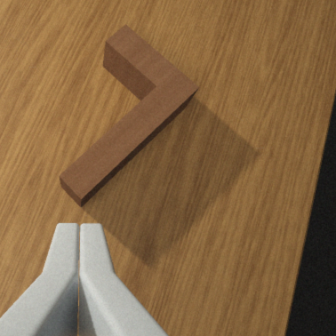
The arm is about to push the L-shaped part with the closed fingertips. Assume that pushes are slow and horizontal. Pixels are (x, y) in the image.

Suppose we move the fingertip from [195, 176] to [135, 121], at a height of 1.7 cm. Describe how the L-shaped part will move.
It slides along with almost no turn.
